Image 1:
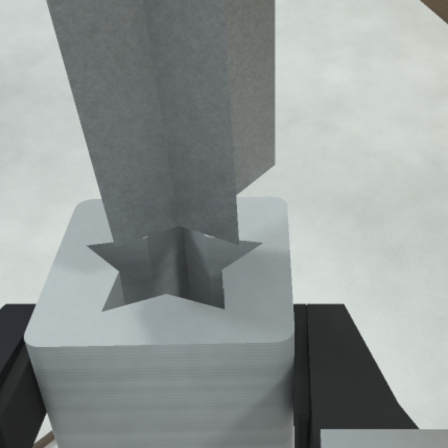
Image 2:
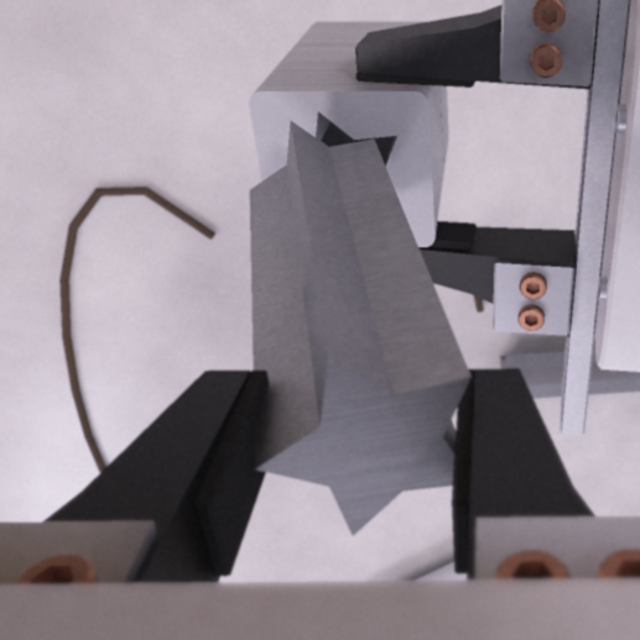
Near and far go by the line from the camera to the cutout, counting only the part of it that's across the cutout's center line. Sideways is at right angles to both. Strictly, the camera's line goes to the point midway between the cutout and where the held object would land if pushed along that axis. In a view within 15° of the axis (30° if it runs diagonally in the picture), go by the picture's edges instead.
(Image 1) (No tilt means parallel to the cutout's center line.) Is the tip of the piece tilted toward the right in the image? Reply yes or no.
yes

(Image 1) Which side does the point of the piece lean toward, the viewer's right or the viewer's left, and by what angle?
The viewer's right, 2.0°

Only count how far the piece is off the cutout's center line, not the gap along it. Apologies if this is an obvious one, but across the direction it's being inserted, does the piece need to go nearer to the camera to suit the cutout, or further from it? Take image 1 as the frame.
nearer

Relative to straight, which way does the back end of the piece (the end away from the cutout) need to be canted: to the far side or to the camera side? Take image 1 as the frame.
Far side

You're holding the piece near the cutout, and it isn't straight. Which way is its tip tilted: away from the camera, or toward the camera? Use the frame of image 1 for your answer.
away

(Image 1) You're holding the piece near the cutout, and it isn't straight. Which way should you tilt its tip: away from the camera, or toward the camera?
toward

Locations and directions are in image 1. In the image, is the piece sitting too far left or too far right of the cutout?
Right

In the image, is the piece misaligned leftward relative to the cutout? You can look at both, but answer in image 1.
No

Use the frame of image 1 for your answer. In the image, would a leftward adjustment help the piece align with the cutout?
Yes
